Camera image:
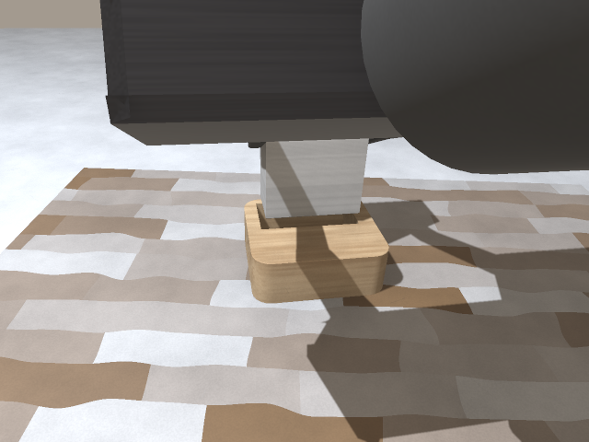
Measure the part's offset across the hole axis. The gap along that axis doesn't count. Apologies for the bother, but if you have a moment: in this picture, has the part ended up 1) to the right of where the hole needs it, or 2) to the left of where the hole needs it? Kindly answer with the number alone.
1
